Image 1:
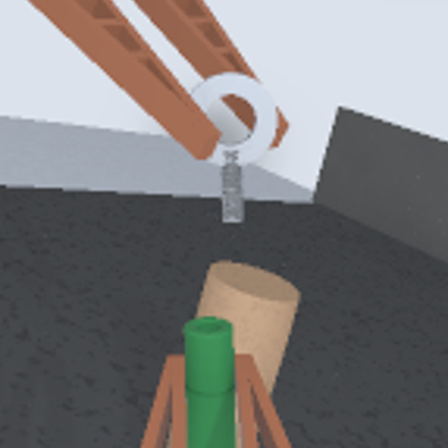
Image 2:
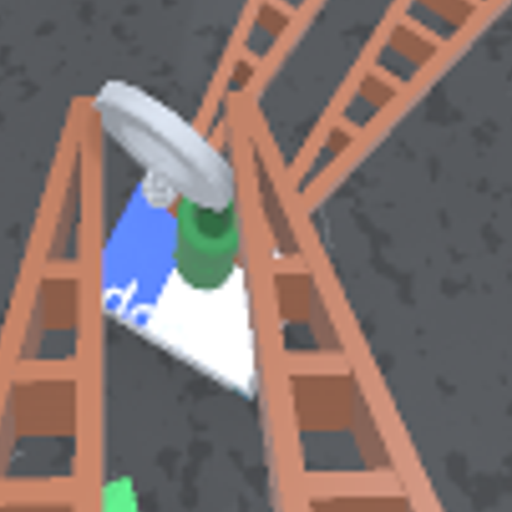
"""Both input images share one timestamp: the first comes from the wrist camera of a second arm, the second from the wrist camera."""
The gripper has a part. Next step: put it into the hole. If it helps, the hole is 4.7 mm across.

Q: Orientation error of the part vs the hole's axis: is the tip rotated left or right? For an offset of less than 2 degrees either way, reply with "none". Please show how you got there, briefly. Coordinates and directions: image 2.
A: Tip at (159, 191)
20 mm back along its center line: (164, 142)
If it were straight, that would be at (162, 142)
The difference has a component of 1.4 px right
At about 9.57 px/mm, that's 1.4 / 9.57 = 0.1 mm
Its back end leans asin(0.1 / 20) = 0° that way
Final answer: none
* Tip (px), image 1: (232, 220)
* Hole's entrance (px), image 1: (208, 325)
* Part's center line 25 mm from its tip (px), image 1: (229, 84)
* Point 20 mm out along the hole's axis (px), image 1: (206, 214)
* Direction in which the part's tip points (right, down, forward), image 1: [0.03, 1.00, 0.05]
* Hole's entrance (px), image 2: (212, 216)
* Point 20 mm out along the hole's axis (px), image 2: (220, 174)
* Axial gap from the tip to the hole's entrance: 17.4 mm
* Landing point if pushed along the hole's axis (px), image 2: (157, 226)
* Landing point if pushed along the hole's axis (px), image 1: (234, 313)
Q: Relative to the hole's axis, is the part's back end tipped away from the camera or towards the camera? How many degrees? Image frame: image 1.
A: 0 degrees
